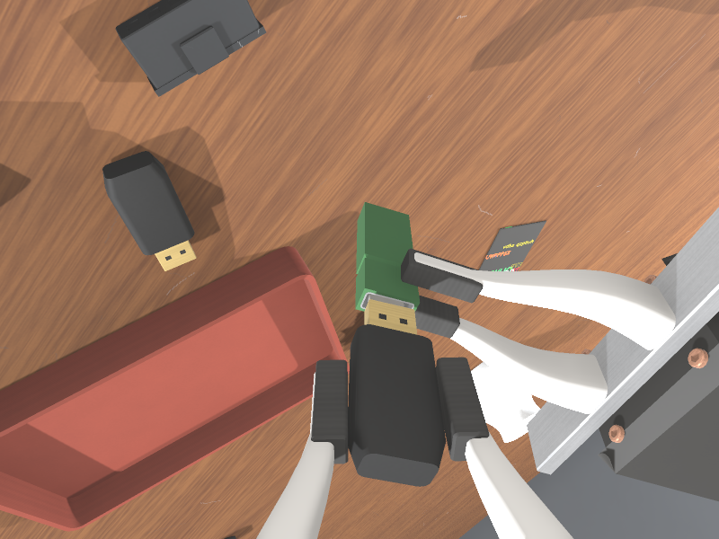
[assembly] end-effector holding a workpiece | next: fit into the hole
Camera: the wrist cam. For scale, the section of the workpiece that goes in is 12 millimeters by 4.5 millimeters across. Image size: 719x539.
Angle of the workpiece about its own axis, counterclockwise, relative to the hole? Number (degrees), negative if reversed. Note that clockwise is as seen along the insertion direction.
2.3
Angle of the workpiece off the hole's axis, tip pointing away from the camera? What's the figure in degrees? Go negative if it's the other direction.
1.2
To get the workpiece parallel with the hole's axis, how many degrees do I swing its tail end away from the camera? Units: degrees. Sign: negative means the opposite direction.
1.2
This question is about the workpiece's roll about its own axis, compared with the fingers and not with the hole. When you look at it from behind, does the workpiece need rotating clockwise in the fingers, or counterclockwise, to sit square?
counterclockwise
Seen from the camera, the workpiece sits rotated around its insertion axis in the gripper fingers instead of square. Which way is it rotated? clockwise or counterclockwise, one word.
clockwise
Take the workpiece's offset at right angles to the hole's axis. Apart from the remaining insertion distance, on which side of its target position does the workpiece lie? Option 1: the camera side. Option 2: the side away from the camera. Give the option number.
1
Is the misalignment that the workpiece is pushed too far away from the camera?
No
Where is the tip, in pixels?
(389, 310)
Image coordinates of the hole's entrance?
(387, 305)
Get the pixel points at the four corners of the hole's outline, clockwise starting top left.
(367, 293), (413, 304), (406, 318), (361, 306)
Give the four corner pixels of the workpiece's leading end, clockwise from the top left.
(369, 298), (414, 309), (408, 321), (364, 311)
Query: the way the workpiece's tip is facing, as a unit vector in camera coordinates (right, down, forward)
[0.01, -0.60, 0.80]
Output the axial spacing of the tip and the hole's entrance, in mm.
3
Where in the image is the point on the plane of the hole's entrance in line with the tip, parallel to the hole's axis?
(389, 301)
